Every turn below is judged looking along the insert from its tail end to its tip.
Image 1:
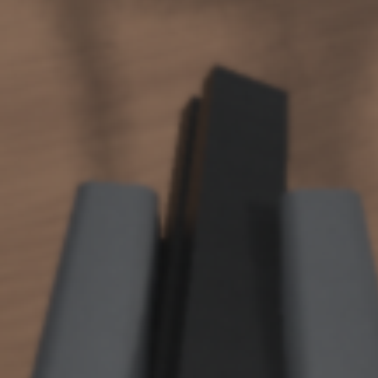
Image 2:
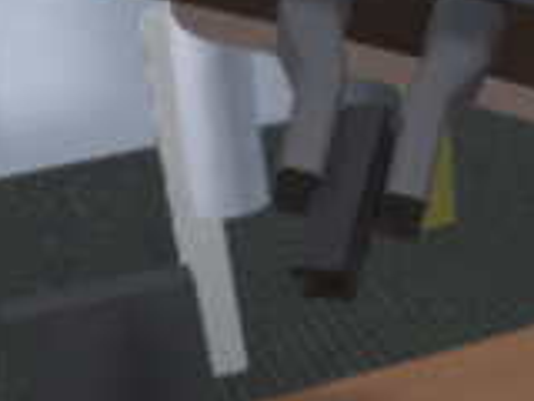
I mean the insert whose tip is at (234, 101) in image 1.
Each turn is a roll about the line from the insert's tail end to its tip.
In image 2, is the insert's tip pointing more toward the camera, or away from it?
Toward

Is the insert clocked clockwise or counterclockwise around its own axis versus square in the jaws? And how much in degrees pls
Clockwise, 24.7°

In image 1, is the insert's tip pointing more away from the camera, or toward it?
Away
